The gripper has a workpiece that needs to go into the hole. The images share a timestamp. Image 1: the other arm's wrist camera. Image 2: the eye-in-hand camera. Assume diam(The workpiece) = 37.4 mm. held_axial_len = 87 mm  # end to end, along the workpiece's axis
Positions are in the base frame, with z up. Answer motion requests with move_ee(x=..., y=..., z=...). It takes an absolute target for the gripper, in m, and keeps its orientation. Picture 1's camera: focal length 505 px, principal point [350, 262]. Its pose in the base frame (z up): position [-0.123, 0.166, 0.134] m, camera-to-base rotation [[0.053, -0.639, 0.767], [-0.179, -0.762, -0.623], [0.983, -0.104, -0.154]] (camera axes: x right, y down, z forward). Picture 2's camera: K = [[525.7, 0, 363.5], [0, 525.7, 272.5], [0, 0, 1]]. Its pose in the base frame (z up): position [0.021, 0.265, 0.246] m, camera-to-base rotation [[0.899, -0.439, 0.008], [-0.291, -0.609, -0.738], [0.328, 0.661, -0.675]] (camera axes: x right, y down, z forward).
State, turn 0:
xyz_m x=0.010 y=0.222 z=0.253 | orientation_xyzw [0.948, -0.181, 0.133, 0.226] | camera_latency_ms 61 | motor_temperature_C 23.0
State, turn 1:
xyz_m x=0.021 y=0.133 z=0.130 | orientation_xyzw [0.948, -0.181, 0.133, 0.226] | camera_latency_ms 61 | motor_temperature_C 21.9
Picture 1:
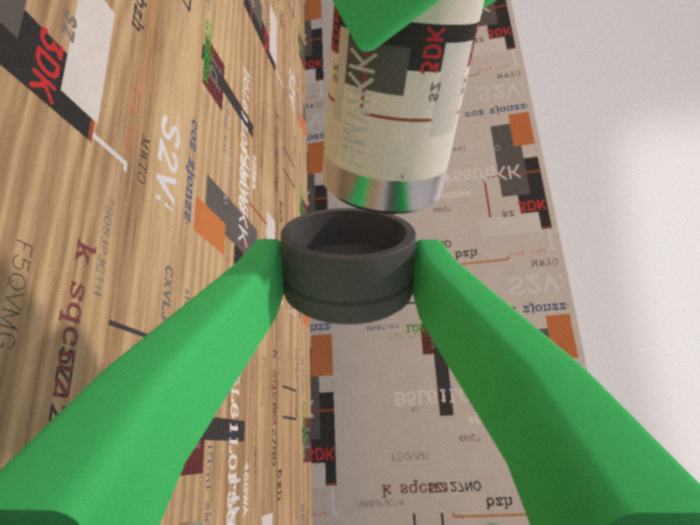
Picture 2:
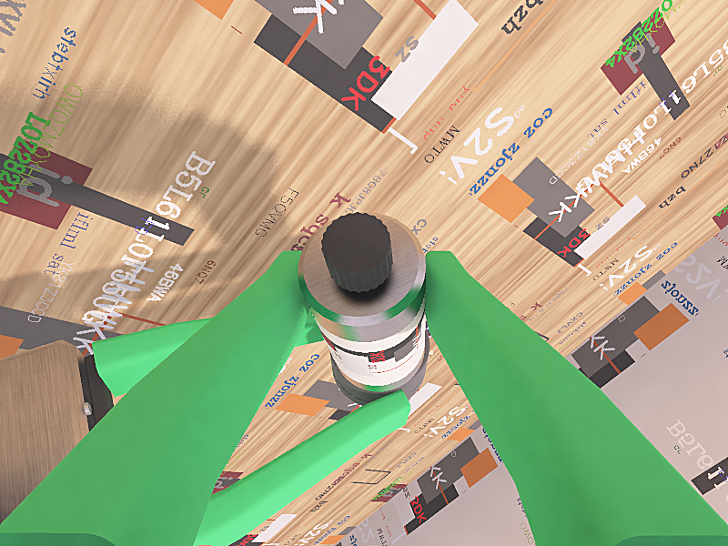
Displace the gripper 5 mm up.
move_ee(x=0.021, y=0.133, z=0.135)
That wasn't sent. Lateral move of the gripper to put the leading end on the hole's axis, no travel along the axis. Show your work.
Now at x=0.021 y=0.133 z=0.130
Move by x=0.005 y=0.001 z=-0.011
x: 0.021 + 0.005 = 0.026
y: 0.133 + 0.001 = 0.134
z: 0.130 - 0.011 = 0.119
So: move_ee(x=0.026, y=0.134, z=0.119)
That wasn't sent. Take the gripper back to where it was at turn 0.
move_ee(x=0.010, y=0.222, z=0.253)
